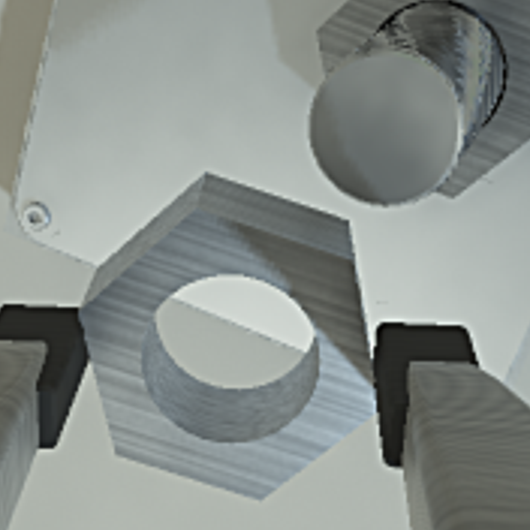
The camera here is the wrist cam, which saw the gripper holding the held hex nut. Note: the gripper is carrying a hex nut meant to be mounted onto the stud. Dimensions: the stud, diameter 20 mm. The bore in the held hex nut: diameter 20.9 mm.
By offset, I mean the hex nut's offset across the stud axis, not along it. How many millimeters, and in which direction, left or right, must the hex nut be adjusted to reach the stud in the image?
15.8 mm, right

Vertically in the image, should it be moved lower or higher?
Higher

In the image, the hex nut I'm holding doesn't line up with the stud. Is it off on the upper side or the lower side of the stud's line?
lower

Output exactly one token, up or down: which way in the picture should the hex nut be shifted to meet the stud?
up

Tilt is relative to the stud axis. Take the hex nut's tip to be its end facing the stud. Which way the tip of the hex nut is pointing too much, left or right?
It points too much to the left.
